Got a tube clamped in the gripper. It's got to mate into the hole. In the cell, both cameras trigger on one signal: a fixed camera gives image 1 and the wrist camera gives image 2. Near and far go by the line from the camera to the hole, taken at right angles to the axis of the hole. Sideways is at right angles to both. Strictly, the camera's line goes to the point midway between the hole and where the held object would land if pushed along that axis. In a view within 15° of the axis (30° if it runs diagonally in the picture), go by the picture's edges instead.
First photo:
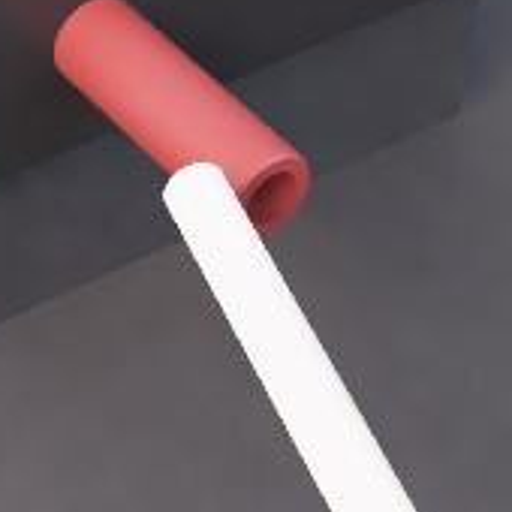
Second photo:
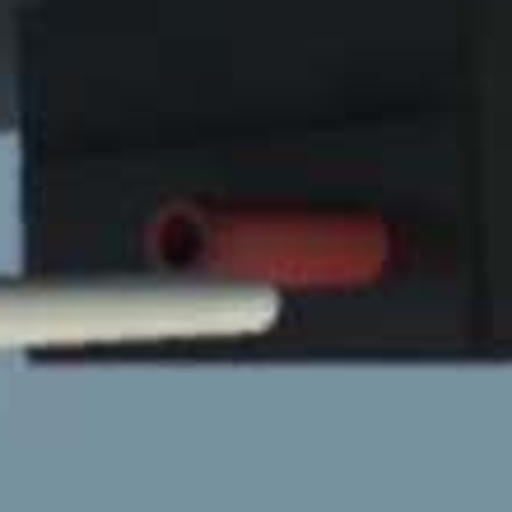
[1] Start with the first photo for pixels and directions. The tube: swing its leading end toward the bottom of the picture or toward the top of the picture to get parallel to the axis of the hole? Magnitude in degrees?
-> Down, 13 degrees
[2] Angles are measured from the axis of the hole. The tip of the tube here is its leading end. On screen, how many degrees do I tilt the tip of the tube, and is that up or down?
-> 13°, down
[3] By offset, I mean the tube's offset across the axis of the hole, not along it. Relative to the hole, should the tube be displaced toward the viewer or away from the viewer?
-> Away from the viewer
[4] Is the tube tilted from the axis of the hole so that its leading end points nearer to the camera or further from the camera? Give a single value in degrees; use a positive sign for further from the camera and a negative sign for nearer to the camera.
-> 10
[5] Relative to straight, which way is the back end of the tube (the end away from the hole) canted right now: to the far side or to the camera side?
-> Camera side
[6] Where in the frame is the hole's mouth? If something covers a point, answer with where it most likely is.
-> (271, 198)
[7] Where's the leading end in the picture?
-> (194, 188)
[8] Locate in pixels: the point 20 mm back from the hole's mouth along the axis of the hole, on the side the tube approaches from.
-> (392, 308)
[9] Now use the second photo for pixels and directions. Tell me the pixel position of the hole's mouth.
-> (178, 241)
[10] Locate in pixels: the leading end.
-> (250, 302)
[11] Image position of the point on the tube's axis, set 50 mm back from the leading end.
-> (29, 309)
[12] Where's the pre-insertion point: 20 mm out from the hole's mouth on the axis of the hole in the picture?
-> (58, 239)
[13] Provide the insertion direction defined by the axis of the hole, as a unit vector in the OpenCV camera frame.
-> [0.78, 0.03, 0.62]
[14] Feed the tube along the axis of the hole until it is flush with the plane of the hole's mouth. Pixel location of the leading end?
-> (256, 302)
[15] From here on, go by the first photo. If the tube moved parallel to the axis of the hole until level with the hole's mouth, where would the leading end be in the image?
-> (188, 182)
